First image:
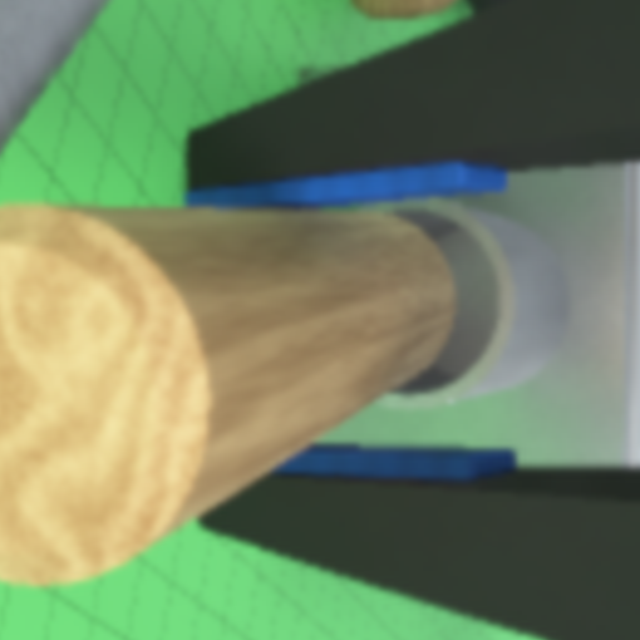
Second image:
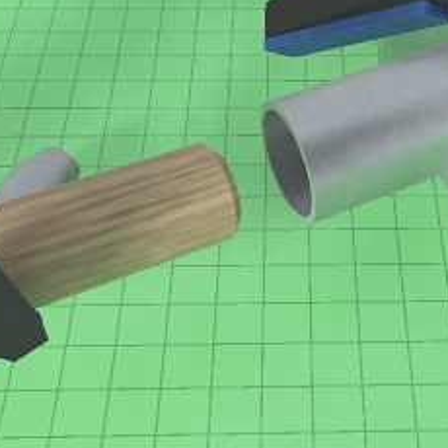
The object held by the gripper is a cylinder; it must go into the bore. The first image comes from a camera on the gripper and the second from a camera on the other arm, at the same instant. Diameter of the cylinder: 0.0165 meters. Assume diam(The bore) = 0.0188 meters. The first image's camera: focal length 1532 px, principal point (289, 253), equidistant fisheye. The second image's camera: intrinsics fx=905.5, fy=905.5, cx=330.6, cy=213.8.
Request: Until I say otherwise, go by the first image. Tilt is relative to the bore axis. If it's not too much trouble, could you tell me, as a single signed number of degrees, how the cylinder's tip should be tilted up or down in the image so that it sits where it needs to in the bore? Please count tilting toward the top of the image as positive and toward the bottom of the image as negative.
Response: -3.4°
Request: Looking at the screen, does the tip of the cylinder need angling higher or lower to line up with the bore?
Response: Lower
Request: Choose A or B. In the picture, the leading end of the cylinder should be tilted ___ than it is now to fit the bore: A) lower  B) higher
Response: A
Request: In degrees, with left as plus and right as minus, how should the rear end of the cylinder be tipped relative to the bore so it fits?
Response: +5.7°
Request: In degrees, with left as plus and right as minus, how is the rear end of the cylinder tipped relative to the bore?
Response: -5.7°
